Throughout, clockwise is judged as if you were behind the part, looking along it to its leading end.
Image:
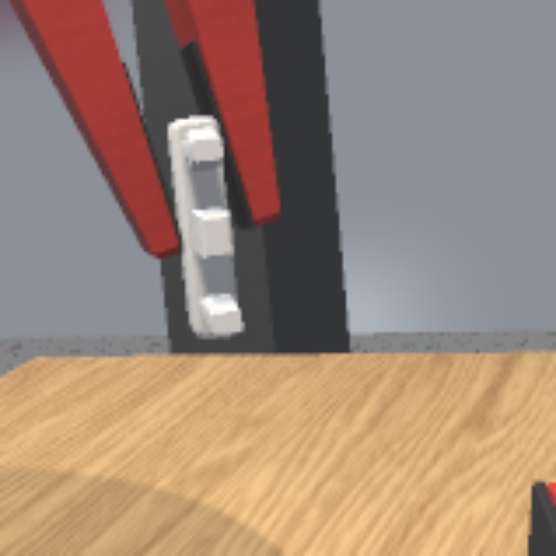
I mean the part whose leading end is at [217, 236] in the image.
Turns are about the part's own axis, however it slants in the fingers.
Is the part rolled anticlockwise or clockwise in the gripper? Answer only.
anticlockwise
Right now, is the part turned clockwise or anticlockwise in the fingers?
anticlockwise
